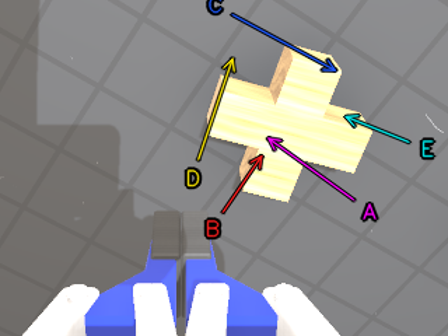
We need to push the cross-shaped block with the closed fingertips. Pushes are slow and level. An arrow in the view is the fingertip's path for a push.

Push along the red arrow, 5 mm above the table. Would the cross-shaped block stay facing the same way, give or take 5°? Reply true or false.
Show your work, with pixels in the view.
The push goes from (222, 212) to (261, 156).
In the view, it goes mostly up.
The center of mass is at (286, 123). Projected to the push's height, it's at (284, 118).
The push's line passes through the center of mass.
Pushing up, through the center of mass, slides it with almost no turn.
Answer: true
